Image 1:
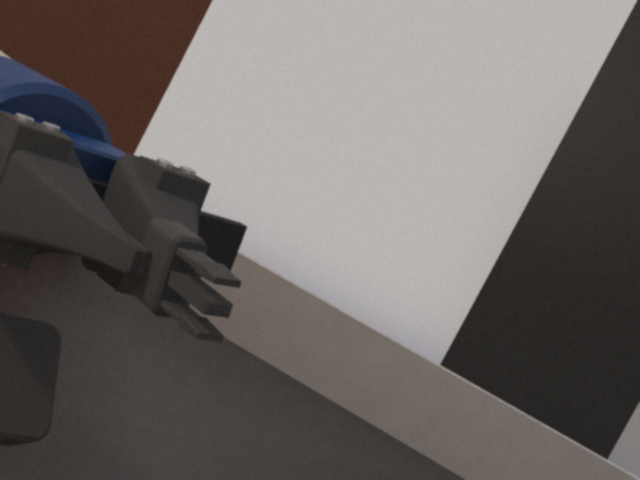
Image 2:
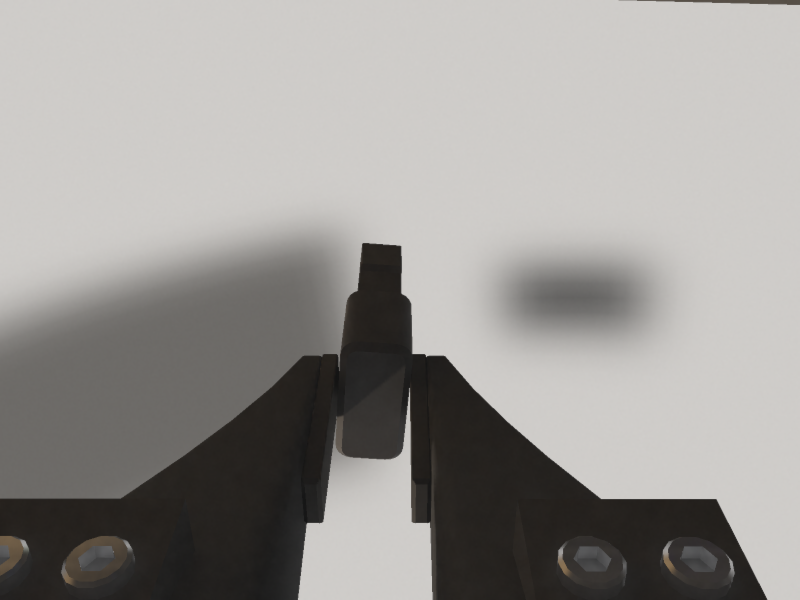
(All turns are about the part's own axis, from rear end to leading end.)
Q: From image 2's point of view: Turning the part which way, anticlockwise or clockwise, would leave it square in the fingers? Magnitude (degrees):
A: 5° anticlockwise
